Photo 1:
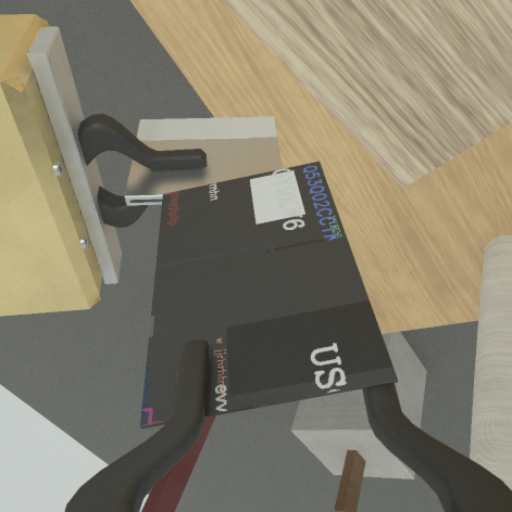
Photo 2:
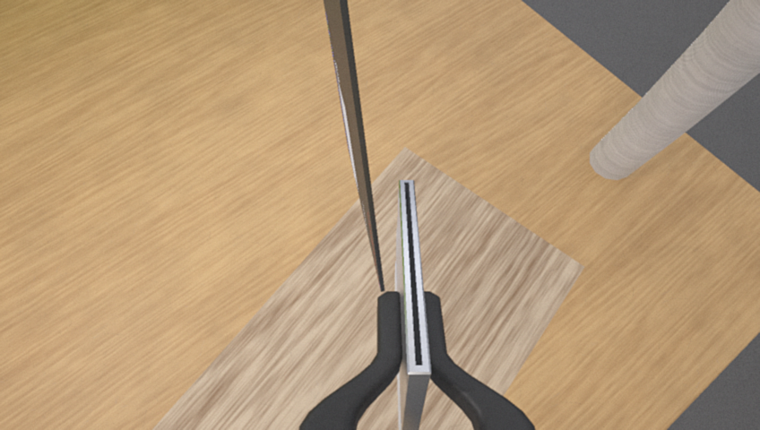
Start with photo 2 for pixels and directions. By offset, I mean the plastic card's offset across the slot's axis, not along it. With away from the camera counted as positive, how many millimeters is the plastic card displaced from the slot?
12.3 mm

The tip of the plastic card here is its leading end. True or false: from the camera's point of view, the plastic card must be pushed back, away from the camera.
False

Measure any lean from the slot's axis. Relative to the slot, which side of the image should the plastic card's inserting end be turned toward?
Left

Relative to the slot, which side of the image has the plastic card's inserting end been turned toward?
Right

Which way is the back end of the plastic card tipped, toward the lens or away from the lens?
Away from the lens

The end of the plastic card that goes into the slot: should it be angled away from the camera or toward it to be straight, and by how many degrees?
Away from the camera, 2°

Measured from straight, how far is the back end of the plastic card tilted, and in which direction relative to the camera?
2°, away from the camera

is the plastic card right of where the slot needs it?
no

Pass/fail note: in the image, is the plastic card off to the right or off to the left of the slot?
Off to the left

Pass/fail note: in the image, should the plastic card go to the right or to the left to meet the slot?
To the right

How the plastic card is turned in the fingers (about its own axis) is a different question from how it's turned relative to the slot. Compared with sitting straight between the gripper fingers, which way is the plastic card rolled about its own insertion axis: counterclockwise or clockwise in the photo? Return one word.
counterclockwise

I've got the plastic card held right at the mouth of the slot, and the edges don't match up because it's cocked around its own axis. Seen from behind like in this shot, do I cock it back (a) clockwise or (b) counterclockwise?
a

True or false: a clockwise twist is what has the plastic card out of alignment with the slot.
False

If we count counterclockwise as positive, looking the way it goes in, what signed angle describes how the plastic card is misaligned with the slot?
11°
